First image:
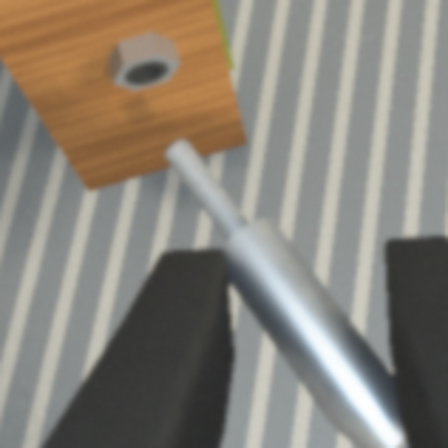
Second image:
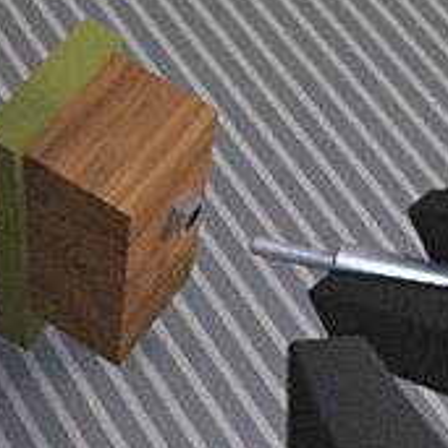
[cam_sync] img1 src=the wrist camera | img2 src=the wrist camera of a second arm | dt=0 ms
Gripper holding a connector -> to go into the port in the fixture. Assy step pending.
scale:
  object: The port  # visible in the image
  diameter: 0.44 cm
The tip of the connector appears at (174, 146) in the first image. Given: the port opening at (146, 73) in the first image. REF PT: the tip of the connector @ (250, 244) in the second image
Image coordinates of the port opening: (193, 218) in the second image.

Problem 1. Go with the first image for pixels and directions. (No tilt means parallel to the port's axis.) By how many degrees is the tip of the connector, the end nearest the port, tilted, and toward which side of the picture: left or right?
18.9° to the left

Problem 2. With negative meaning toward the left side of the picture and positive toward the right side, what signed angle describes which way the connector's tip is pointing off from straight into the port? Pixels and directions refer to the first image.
-18.9°

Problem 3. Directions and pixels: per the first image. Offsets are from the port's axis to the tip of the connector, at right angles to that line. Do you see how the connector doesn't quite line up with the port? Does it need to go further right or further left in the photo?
It needs to go further left.

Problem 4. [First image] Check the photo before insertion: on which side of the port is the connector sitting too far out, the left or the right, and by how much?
The right, 1 mm

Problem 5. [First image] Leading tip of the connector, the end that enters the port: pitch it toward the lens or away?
Toward the lens

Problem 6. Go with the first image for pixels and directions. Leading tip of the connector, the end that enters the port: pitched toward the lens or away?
Away
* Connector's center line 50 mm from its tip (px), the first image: (390, 438)
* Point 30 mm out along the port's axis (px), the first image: (196, 257)
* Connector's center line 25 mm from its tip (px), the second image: (367, 271)
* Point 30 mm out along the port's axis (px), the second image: (315, 290)
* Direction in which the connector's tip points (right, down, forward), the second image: [-0.96, -0.22, 0.18]
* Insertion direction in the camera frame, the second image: [-0.81, -0.48, 0.33]
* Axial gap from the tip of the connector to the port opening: 13 mm
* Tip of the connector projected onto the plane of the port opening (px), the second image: (196, 212)
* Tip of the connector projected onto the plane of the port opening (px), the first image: (153, 68)
